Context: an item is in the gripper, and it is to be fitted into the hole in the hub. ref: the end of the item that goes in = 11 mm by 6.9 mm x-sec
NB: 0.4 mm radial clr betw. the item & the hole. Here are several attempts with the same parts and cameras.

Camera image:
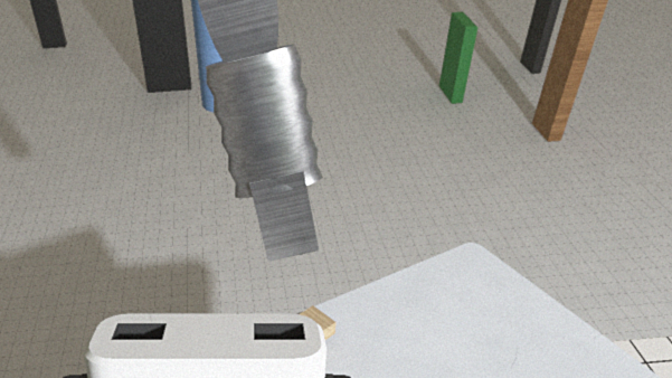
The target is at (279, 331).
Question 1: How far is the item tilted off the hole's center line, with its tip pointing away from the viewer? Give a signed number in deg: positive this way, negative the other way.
2
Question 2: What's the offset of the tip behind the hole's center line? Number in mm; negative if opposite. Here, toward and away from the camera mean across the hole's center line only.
-1.2
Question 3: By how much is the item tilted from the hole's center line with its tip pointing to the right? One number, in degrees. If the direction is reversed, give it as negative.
13
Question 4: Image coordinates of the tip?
(292, 250)
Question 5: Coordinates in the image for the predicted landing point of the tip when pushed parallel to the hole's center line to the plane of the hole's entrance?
(289, 334)
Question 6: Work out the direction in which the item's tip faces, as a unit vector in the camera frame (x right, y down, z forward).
[0.22, 0.86, 0.45]

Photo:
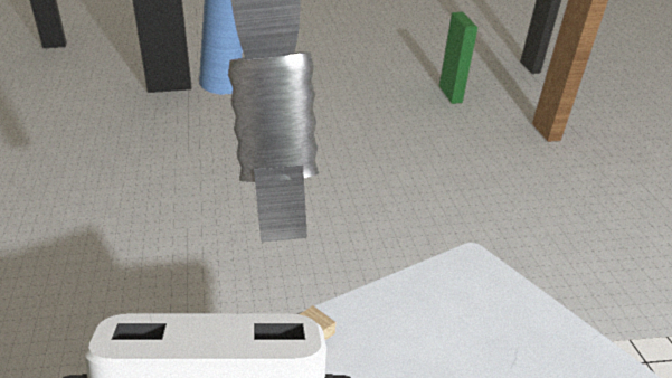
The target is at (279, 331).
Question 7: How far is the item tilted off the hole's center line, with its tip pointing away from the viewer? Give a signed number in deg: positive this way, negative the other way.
0
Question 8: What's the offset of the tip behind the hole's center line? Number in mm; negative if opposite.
13.9
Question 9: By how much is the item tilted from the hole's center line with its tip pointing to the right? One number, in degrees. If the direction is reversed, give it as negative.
5
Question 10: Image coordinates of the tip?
(283, 235)
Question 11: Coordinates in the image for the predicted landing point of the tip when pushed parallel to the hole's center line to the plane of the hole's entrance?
(281, 303)
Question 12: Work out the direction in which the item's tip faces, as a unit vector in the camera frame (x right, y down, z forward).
[0.09, 0.89, 0.45]

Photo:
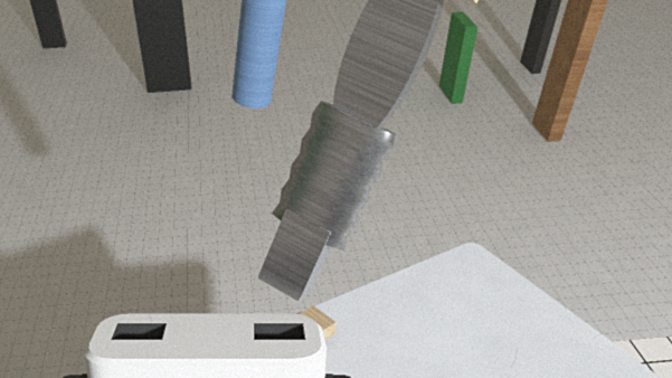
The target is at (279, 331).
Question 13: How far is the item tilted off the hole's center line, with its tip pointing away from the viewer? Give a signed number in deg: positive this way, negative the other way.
-1
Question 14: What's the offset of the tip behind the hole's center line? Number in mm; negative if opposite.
2.4
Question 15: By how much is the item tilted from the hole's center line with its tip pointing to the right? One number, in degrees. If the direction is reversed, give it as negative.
-20
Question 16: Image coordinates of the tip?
(283, 286)
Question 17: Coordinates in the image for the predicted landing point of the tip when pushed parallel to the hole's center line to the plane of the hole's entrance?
(282, 326)
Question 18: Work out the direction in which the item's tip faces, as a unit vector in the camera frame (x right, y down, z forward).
[-0.35, 0.84, 0.42]

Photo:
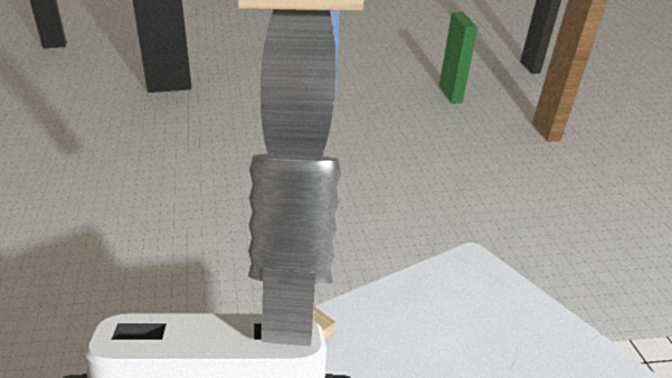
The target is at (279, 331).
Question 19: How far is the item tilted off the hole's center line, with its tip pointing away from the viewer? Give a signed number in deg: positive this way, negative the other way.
-2
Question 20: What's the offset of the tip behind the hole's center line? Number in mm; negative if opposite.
-4.7
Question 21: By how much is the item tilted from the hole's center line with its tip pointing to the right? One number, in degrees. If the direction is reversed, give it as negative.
-1
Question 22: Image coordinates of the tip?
(287, 337)
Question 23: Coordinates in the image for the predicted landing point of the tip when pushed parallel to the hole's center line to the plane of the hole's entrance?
(287, 342)
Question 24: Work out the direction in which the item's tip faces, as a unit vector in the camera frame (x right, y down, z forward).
[-0.02, 0.91, 0.42]

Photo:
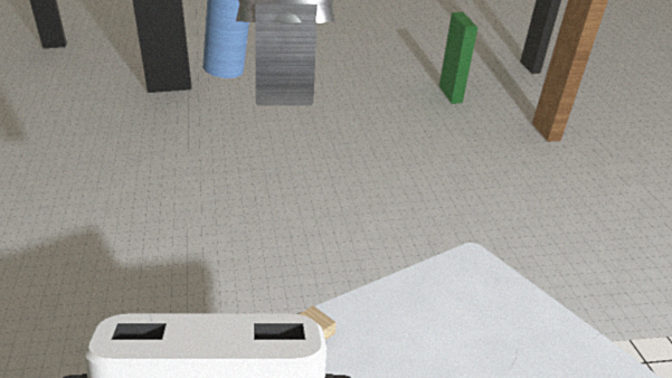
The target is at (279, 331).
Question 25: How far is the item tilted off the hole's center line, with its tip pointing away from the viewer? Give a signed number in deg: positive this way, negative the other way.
0
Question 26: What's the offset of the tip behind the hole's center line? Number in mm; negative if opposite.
-0.1
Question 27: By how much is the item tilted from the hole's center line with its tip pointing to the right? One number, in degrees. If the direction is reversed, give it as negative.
0
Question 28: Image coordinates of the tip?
(283, 102)
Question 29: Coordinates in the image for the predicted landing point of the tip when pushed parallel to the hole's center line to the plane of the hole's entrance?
(278, 331)
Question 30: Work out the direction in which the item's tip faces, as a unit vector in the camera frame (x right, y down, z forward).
[0.00, 0.89, 0.45]

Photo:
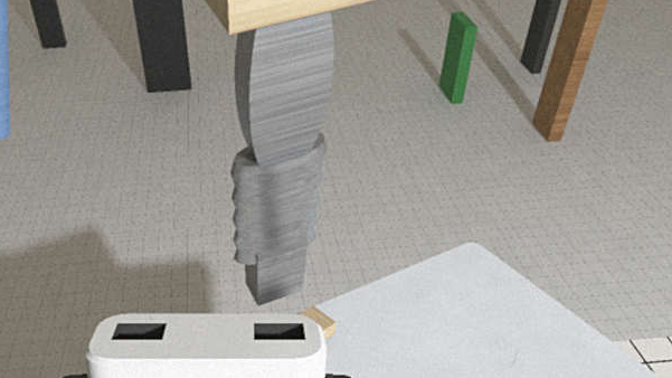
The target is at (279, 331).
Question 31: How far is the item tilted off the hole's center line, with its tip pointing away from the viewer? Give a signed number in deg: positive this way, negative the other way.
28
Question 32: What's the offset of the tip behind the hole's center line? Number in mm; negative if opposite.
0.2
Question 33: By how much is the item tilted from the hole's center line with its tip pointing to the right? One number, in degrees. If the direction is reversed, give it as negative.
-1
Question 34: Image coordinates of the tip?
(273, 287)
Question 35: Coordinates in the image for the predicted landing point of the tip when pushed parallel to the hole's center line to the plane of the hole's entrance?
(273, 330)
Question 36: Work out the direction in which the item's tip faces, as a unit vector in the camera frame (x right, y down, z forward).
[0.00, 0.58, 0.81]
